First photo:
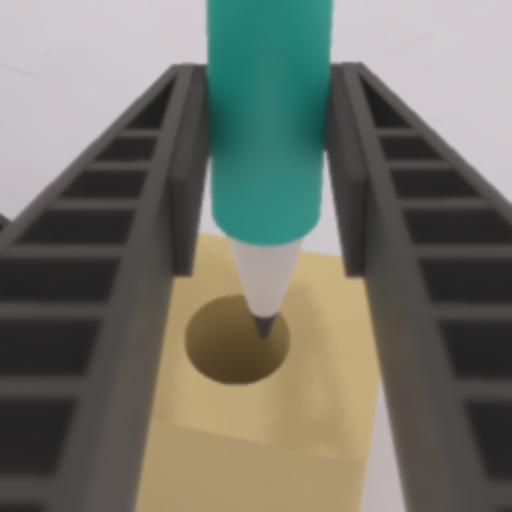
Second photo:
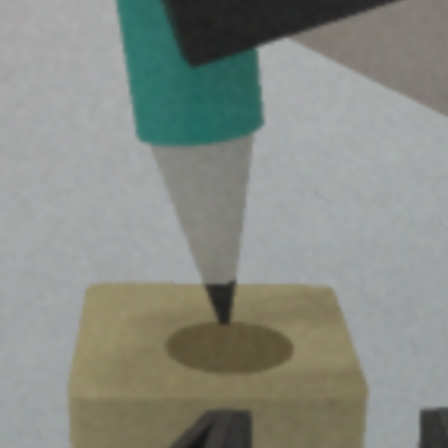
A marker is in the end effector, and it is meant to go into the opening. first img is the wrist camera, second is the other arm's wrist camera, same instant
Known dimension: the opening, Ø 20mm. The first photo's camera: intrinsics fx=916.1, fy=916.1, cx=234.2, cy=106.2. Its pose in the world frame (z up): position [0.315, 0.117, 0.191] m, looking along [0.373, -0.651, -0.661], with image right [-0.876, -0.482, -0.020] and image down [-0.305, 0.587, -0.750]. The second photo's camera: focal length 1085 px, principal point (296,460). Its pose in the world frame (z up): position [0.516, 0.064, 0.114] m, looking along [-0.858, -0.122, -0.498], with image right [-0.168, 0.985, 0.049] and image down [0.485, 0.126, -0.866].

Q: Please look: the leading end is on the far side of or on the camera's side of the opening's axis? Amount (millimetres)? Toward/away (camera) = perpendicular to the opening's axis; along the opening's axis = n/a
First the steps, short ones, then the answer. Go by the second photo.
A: The second photo: leading end at (224,322), opening at (229,346)
The first photo: leading end at (263,334), opening at (237,338)
Let g be the gap along the axis, d the offset away from the second photo's camera, and s the offset to the right in the second photo
s ≈ -0.8 mm
In the second photo it looks 3.7 mm out along the axis: 0.91 g + 0.41 d = 3.7
In the first photo it looks 4.9 mm across the axis (right is positive): 0.95 d - 0.31 s = 4.9
Solving: g = 1.9 mm, d = 4.9 mm
Answer: Far side, 4.9 mm
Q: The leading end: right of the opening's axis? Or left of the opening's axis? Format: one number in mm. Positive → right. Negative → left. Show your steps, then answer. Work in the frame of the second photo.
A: Leading end at (224,322), opening at (229,346)
Gap along the axis ≈ 1.9 mm
Pushed straight in, it lands at (224,333)
Its miss has a component of 5.4 px left
Scale that way ≈ 6.4 px/mm
Offset = 5.4 / 6.4 = 0.8 mm
Answer: -0.8
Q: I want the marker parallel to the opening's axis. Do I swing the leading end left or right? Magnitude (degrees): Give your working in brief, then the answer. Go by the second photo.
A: Leading end at (224,322)
30 mm back along its center line: (200,131)
If it were straight, that would be at (228,129)
The difference has a component of 27.1 px left
At about 6.99 px/mm, that's 27.1 / 6.99 = 3.9 mm
Its top leans asin(3.9 / 30) = 7° that way, so its leading end points right
Answer: Left, 7 degrees
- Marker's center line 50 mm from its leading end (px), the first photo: (267,111)
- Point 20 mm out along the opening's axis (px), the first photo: (235,270)
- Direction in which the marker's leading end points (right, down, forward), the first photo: [0.01, 0.83, 0.56]
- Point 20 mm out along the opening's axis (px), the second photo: (232,220)
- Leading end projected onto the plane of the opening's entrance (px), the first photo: (263,340)
